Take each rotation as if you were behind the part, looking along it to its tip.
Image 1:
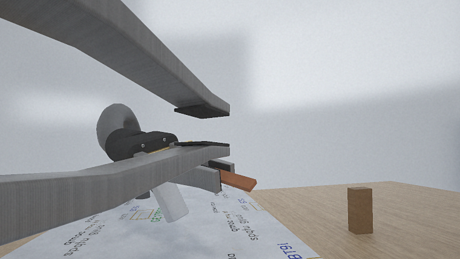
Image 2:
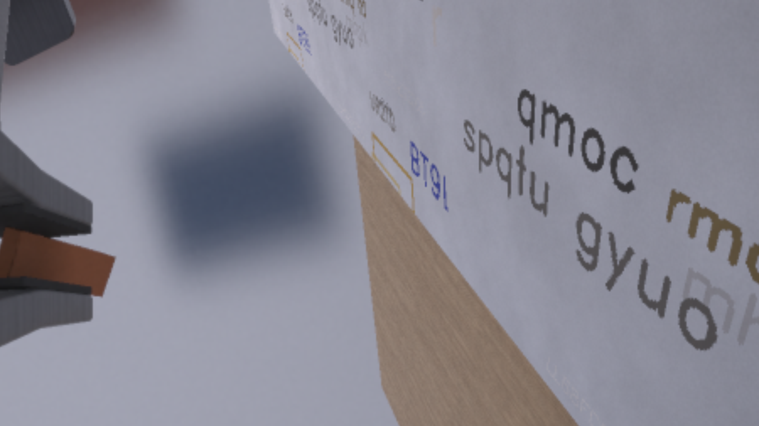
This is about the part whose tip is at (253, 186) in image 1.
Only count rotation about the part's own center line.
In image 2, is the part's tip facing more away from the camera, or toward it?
away
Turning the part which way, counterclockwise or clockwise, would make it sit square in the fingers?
counterclockwise
